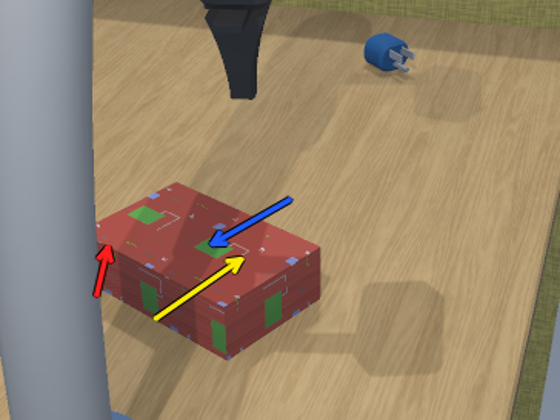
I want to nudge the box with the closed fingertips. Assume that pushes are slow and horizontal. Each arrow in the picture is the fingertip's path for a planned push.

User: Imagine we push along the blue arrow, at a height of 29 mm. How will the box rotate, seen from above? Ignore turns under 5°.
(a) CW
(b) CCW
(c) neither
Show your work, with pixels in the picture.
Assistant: The push goes from (289, 199) to (212, 243).
In the picture, it goes mostly left.
The center of mass is at (199, 264). Projected to the push's height, it's at (198, 251).
The push's line passes through the center of mass.
Pushing left, through the center of mass, slides it with almost no turn.
Answer: c
